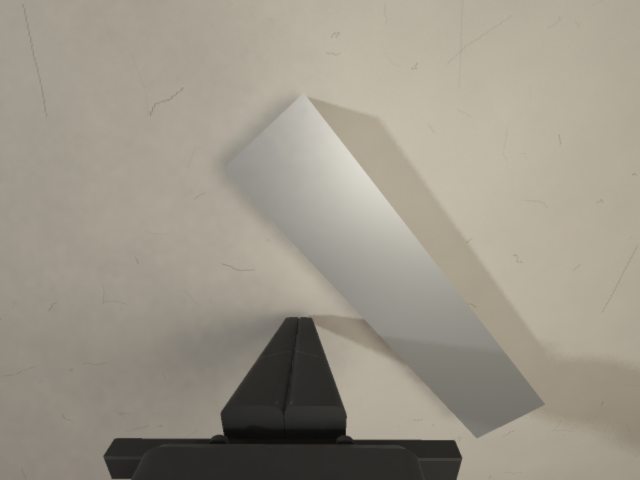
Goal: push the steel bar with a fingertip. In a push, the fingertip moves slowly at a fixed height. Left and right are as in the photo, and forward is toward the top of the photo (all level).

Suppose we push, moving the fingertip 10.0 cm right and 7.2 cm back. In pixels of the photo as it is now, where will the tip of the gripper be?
(476, 424)

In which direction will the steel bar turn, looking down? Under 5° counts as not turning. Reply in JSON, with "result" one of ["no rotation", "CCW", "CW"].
{"result": "no rotation"}
